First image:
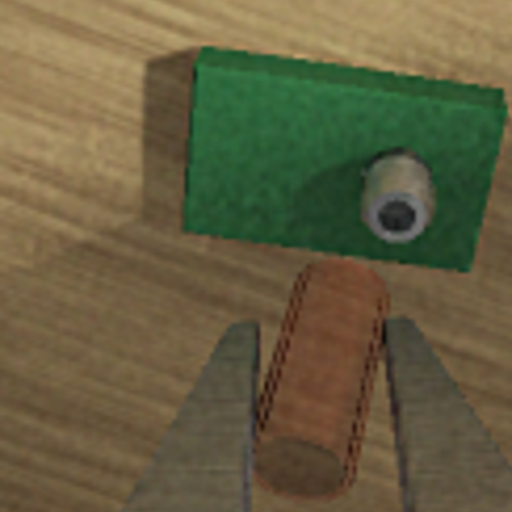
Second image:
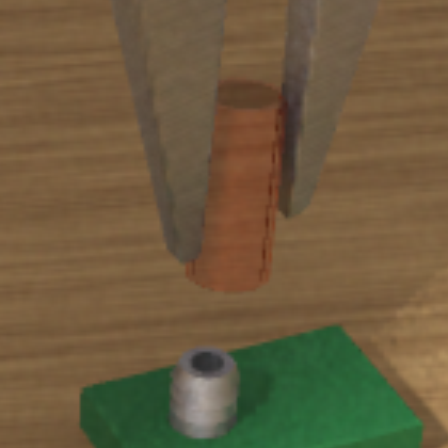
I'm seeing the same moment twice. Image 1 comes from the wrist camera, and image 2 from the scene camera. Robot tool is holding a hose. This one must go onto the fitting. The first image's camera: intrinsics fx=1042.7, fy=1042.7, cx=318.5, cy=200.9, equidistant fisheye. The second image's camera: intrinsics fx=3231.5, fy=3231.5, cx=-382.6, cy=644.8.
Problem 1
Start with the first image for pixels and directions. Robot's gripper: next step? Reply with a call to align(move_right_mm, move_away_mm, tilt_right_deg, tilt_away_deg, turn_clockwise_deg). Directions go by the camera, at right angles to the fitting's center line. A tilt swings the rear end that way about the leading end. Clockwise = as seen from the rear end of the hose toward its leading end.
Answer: align(8.8, -8.4, 6, -8, 0)
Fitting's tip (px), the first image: (396, 216)
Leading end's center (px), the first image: (342, 294)
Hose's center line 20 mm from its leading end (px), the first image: (320, 379)
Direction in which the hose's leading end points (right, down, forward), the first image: [0.18, -0.60, 0.78]
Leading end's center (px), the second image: (227, 274)
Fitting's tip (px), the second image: (206, 362)
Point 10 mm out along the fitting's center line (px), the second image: (210, 321)
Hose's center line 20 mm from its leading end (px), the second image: (236, 181)
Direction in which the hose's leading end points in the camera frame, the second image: [0.01, 0.85, 0.53]
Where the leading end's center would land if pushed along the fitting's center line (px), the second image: (222, 327)
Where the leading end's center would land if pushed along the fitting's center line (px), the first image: (345, 254)
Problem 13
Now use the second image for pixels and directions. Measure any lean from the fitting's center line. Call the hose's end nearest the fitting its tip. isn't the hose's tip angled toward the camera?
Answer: yes
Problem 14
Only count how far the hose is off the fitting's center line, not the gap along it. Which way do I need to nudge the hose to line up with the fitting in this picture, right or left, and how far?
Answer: Left, 2 mm
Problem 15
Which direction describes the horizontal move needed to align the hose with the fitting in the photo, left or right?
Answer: Left
